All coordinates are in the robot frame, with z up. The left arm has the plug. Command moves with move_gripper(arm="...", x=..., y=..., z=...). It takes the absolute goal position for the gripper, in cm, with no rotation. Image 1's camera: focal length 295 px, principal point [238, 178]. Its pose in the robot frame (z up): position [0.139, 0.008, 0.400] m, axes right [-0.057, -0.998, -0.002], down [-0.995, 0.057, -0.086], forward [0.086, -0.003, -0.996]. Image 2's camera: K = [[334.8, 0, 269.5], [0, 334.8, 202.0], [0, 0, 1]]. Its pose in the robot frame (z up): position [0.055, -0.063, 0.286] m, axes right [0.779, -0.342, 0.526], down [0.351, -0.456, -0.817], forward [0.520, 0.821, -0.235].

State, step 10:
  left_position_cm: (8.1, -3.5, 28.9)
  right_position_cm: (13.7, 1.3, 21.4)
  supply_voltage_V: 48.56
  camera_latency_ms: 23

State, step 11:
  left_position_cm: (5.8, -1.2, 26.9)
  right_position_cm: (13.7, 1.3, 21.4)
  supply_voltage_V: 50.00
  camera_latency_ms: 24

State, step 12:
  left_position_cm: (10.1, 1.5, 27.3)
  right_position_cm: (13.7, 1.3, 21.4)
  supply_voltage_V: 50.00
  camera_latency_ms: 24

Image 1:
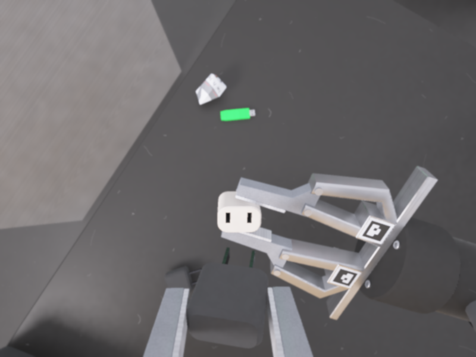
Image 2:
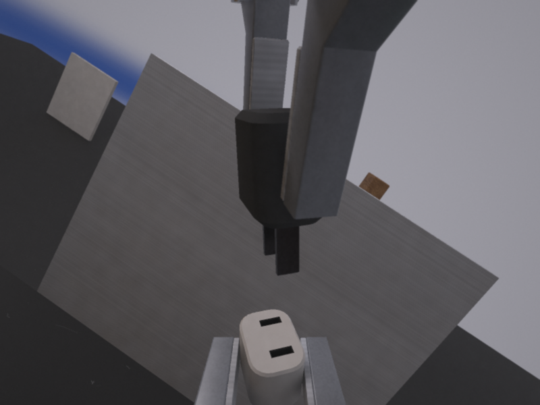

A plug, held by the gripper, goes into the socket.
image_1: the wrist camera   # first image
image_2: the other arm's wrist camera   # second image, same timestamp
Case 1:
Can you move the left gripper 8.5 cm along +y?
move_gripper(arm="left", x=10.1, y=10.0, z=27.3)
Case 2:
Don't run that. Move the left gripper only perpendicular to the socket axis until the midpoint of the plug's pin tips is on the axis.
move_gripper(arm="left", x=10.1, y=1.5, z=27.3)
